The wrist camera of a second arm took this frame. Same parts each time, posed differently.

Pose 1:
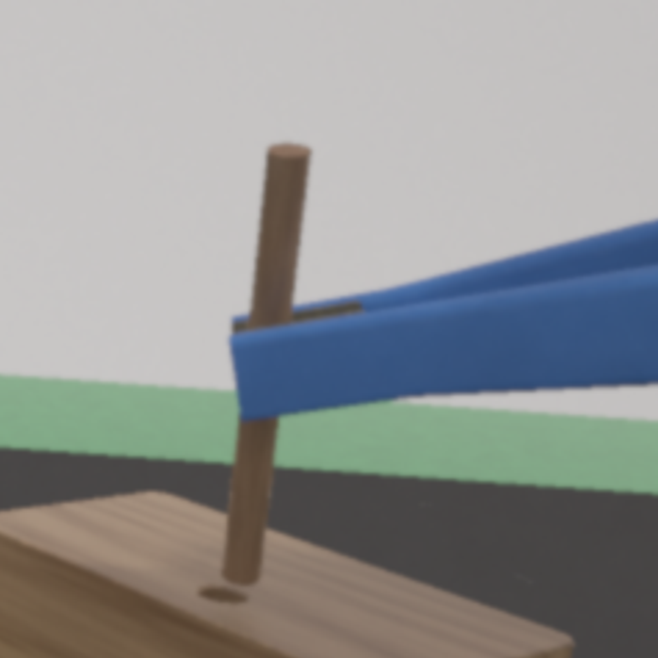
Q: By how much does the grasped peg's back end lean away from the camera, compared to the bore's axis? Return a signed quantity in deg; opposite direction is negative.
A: -15
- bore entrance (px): (222, 594)

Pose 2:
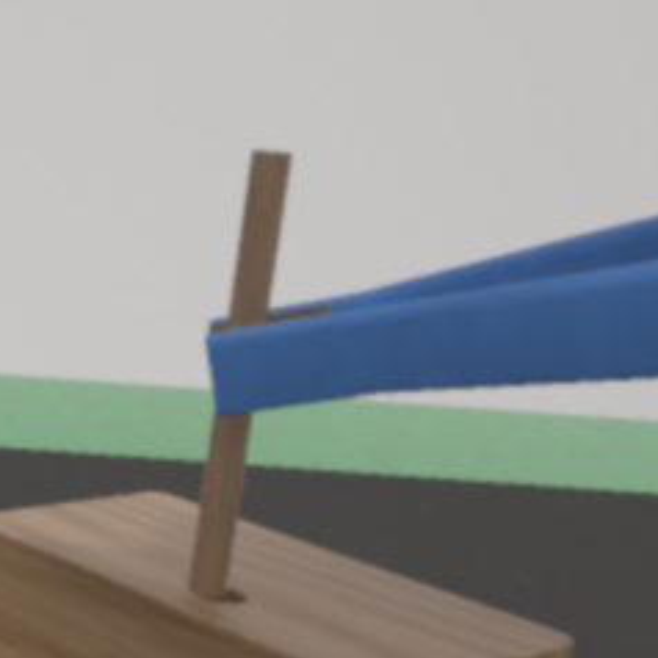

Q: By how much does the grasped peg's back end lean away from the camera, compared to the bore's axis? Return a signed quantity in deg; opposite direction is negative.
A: 0
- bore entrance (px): (222, 594)

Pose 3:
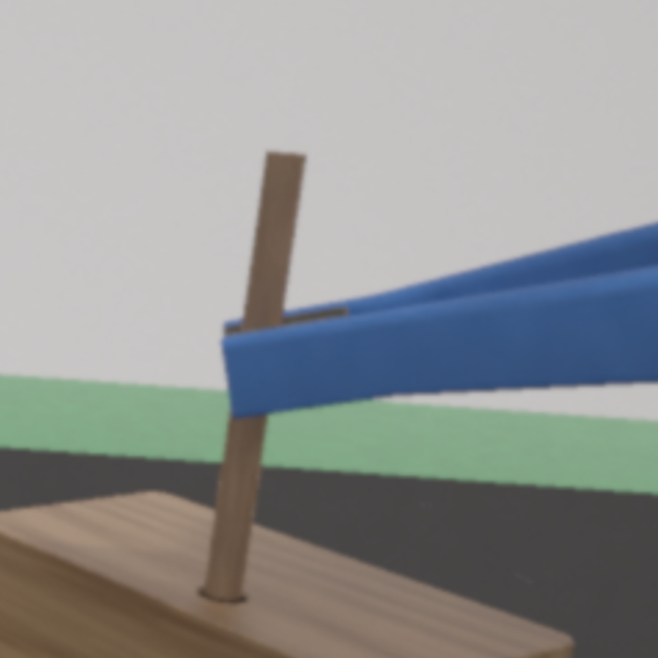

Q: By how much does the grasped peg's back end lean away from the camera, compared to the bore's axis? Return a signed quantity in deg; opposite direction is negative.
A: 0
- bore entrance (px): (222, 594)

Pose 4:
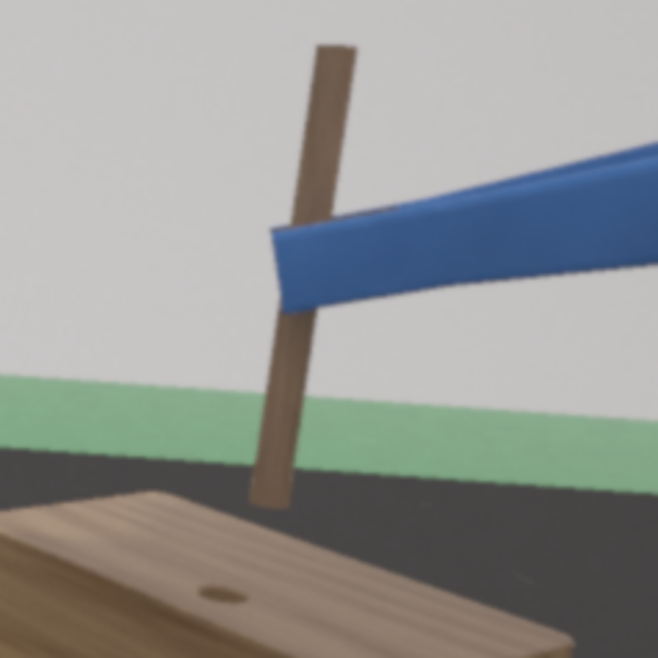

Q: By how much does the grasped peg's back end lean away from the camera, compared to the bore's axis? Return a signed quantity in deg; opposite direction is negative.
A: 2
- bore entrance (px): (222, 594)

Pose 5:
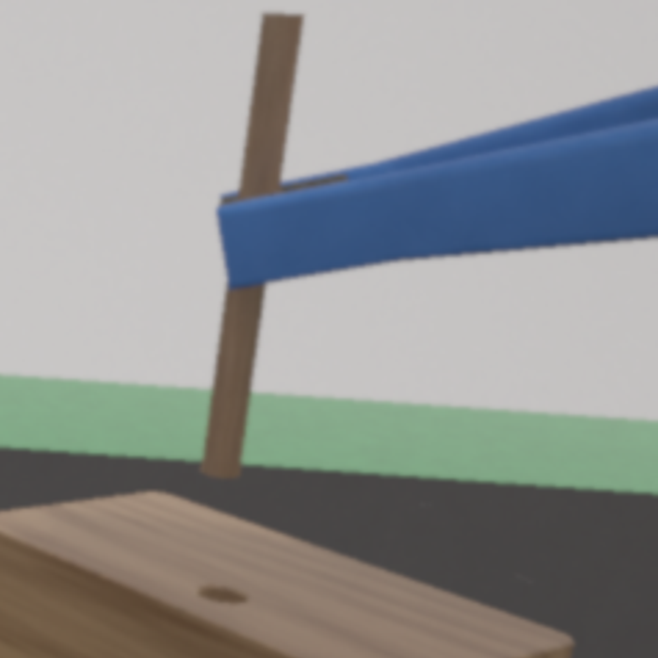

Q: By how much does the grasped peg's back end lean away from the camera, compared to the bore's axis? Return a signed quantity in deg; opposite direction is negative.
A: -2
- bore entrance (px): (222, 594)

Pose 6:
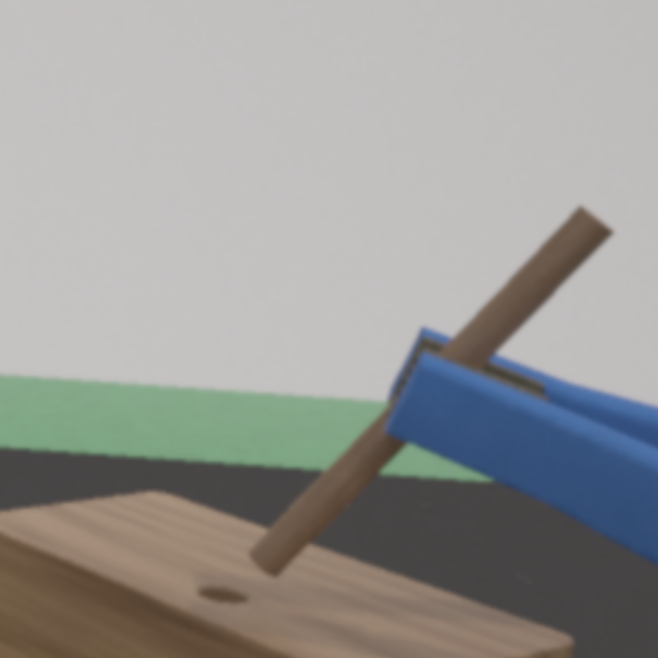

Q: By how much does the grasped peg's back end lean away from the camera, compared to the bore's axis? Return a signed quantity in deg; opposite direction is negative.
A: -6
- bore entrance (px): (222, 594)

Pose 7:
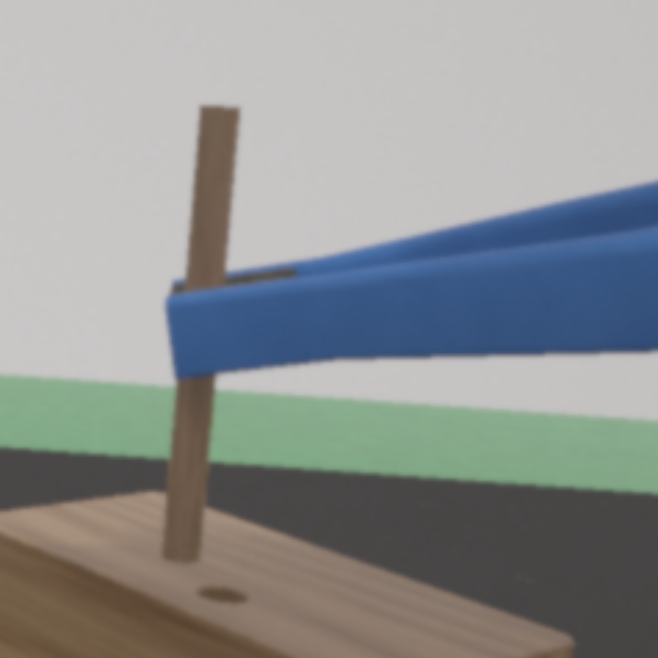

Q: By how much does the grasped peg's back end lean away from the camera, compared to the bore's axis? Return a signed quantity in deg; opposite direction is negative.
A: 2
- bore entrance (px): (222, 594)

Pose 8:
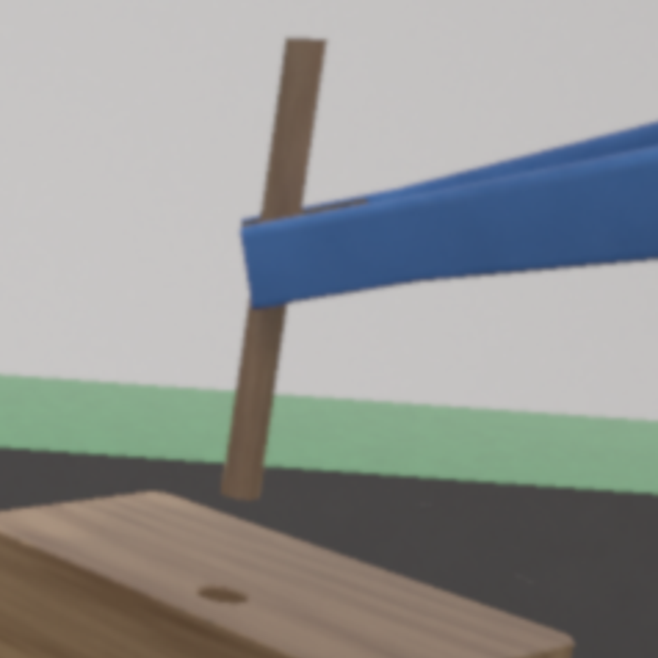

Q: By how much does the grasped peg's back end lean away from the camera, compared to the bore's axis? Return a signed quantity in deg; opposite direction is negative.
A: 0
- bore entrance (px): (222, 594)
